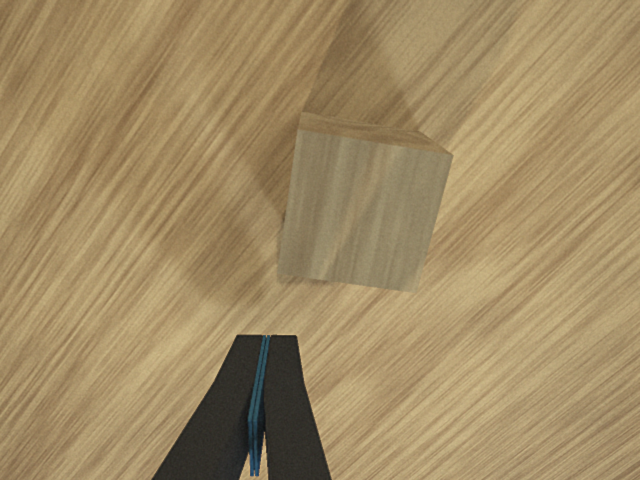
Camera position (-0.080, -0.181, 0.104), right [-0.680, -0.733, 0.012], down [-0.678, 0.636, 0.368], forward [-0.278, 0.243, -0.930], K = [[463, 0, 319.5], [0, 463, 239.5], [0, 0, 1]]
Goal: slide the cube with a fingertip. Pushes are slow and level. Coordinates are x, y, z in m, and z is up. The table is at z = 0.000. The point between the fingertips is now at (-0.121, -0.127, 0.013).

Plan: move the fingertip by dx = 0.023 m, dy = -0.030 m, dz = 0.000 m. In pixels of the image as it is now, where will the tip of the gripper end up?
(293, 208)

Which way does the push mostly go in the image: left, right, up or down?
up

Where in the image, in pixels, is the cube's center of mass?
(355, 196)

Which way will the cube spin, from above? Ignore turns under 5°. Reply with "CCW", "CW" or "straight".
CW

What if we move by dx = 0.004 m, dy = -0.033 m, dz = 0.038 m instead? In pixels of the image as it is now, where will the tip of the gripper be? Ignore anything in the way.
(385, 374)

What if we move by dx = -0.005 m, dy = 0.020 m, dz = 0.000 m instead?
(223, 415)
